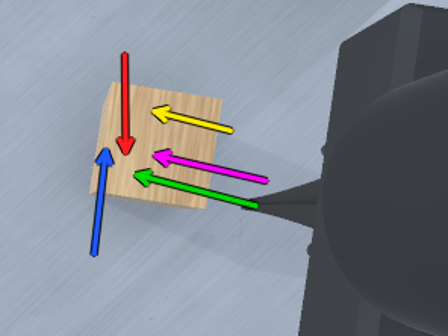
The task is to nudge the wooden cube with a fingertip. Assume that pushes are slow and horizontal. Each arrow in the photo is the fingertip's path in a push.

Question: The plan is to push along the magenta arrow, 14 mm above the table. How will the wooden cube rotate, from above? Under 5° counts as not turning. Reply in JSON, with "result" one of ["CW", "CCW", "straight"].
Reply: {"result": "straight"}
